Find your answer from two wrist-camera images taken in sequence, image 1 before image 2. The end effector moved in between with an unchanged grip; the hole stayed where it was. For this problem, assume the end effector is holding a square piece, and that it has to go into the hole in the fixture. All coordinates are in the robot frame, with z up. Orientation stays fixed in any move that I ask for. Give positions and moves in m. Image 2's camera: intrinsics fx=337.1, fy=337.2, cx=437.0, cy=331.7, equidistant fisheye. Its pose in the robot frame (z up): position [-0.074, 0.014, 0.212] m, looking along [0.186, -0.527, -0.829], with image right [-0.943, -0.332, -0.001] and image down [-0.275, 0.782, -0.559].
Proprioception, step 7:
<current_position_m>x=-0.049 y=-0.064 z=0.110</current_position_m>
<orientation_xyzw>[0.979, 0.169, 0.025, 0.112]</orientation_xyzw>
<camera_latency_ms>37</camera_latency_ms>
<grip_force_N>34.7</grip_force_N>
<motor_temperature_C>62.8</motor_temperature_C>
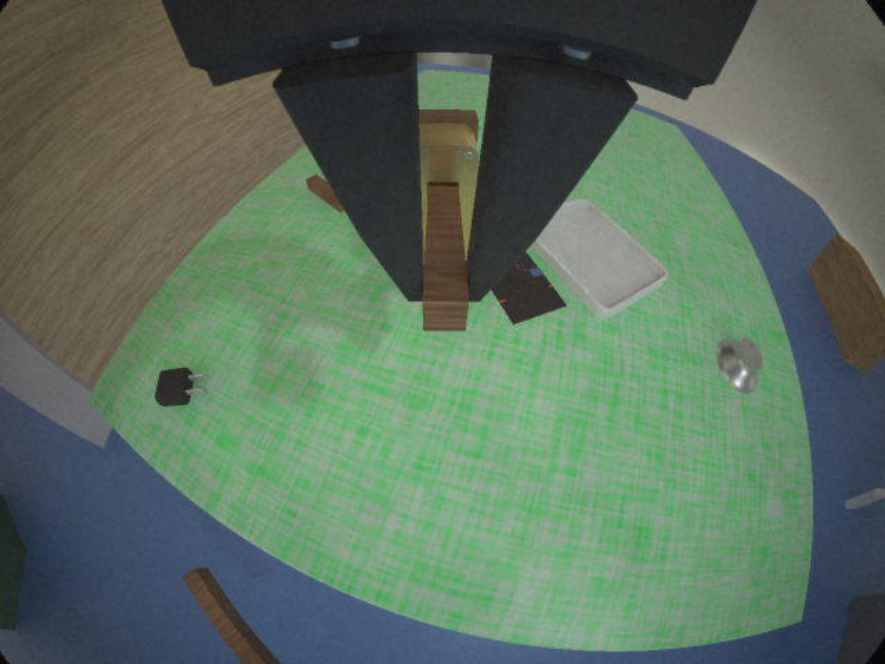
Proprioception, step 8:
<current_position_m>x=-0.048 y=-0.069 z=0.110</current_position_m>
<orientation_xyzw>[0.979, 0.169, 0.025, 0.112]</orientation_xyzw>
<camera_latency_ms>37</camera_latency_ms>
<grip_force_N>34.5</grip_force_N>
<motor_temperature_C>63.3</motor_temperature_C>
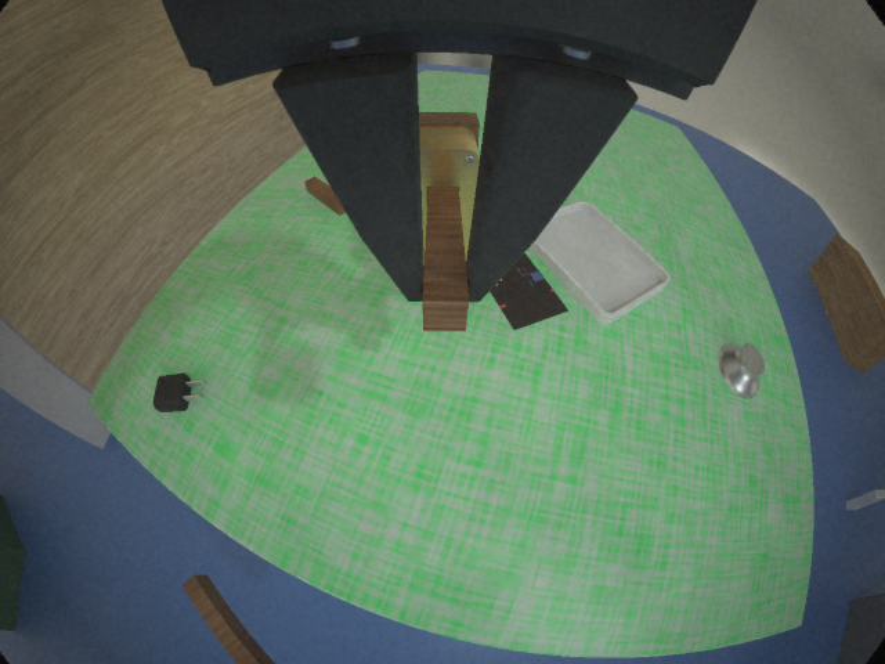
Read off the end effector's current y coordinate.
-0.069 m

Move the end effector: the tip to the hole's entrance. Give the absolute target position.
x=-0.047 y=-0.073 z=0.106

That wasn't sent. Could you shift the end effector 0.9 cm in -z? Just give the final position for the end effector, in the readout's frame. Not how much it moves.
x=-0.048 y=-0.069 z=0.101
